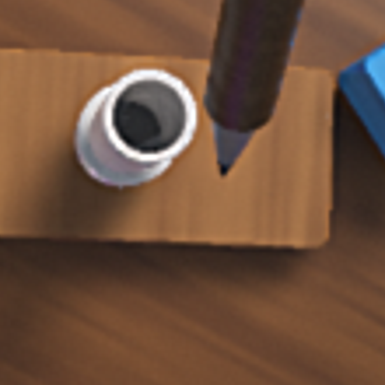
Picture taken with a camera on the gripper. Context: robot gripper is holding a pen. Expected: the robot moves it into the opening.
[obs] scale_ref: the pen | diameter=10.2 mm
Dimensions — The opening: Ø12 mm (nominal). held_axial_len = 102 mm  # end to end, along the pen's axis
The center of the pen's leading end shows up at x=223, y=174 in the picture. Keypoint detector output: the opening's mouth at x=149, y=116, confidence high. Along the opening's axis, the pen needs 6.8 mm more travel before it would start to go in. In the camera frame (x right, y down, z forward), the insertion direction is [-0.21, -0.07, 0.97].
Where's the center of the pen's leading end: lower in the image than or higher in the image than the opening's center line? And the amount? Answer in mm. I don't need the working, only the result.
Lower, 9.3 mm
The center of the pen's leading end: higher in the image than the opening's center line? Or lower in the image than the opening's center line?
Lower
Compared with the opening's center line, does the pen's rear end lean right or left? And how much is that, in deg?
Left, 1 degree
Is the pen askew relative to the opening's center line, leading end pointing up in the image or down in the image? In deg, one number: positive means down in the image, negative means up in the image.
31
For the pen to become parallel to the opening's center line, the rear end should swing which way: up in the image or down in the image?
Down
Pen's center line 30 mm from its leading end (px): x=251, y=50
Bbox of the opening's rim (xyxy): [111, 78, 186, 154]
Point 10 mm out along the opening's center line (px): x=156, y=110
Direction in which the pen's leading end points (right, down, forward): [-0.16, 0.44, 0.88]
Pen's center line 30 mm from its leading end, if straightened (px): x=262, y=164
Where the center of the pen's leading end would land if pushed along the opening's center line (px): x=215, y=175
